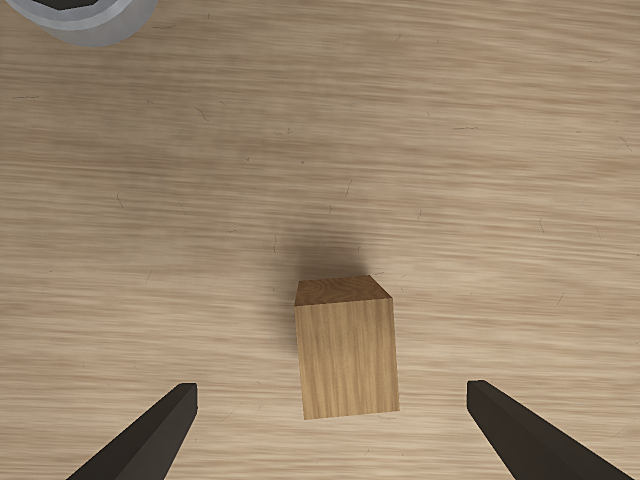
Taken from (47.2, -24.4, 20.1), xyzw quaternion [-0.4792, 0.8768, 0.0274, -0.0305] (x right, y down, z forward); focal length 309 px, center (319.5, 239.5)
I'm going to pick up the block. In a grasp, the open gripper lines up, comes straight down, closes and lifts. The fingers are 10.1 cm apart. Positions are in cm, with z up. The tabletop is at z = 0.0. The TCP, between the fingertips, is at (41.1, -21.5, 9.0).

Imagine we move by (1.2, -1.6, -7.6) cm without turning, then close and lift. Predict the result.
It's held firmly, and lifts cleanly.

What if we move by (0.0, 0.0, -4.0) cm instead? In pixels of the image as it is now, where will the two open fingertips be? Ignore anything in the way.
(227, 350) and (427, 348)

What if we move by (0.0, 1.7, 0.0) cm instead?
(158, 421) and (427, 417)

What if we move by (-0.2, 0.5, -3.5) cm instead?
(217, 364) and (424, 362)

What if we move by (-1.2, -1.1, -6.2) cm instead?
(265, 340) and (439, 339)
